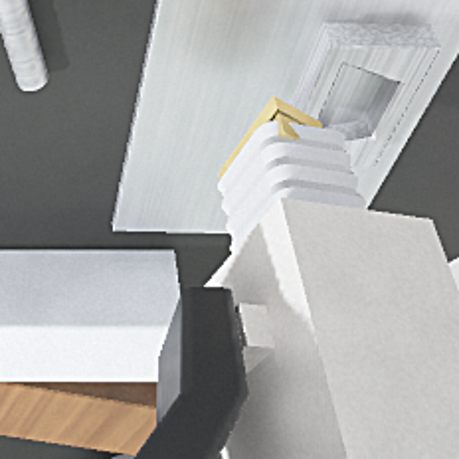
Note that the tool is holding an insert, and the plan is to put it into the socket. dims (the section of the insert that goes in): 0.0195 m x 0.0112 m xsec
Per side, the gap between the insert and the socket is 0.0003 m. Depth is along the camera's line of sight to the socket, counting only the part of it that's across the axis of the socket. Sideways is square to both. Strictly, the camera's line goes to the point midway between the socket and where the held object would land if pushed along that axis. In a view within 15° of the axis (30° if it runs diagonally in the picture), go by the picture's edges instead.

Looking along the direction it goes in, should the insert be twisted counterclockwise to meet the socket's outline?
Yes.
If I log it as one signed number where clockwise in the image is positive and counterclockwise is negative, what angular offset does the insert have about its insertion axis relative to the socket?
13°
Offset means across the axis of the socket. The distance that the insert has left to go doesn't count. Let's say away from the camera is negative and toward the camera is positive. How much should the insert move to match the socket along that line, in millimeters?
-12 mm
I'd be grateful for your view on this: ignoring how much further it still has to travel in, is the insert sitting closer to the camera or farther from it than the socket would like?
closer
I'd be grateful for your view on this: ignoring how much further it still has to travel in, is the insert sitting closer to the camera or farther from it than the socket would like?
closer
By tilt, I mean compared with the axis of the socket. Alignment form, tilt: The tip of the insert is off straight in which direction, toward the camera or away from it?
The tip is off straight by 5° toward the camera.
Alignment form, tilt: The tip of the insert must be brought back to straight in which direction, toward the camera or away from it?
The tip must be brought back 5° away from the camera.
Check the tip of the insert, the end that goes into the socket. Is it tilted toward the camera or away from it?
Toward the camera
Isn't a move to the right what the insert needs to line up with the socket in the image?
Yes
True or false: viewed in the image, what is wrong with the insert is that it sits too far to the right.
False
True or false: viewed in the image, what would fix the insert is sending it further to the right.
True
